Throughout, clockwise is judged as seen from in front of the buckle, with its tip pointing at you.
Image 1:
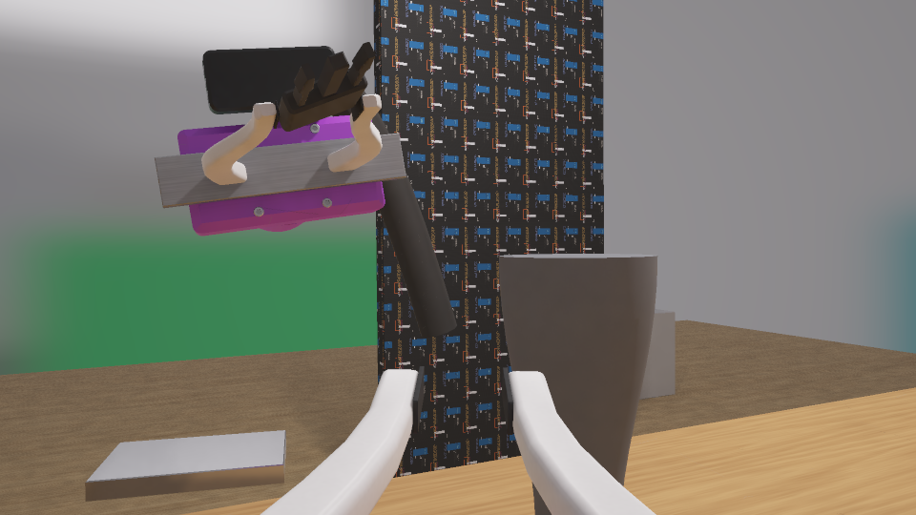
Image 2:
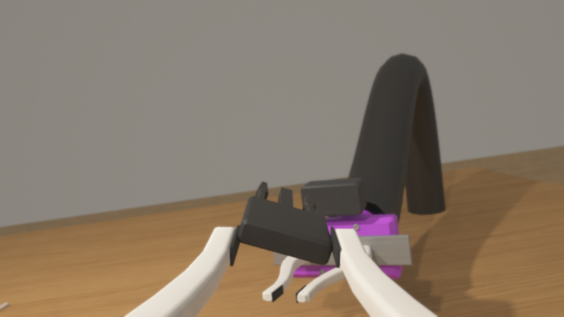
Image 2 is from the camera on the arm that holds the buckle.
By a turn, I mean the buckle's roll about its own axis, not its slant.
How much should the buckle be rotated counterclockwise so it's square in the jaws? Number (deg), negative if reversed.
-16
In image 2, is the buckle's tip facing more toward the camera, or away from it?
Away
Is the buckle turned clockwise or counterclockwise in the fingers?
Counterclockwise
